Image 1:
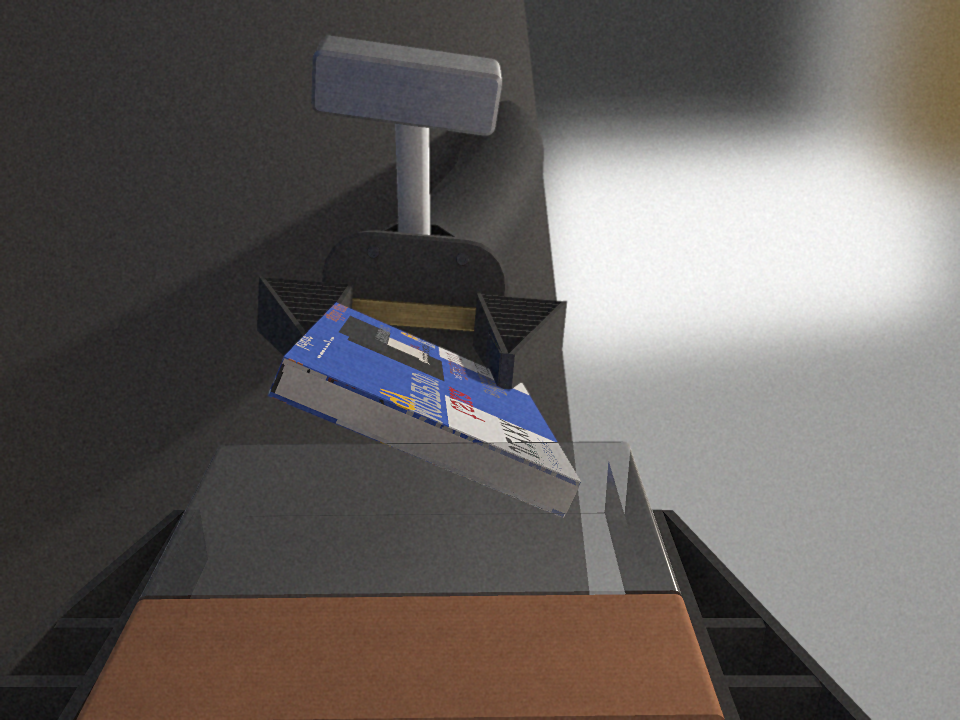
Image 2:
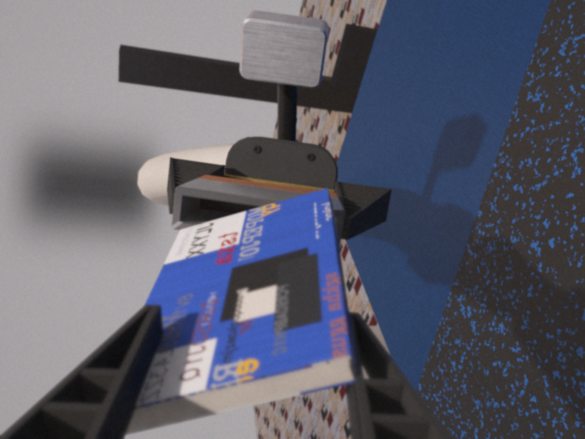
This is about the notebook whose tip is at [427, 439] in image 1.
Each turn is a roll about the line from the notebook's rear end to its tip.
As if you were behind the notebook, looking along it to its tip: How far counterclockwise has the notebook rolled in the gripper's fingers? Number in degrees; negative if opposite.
19.5
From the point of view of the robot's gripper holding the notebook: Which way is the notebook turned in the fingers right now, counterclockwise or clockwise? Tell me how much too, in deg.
counterclockwise, 19.5 deg
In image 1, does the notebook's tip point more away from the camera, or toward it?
toward
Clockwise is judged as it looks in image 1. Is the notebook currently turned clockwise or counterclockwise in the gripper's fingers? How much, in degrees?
clockwise, 19.5 deg
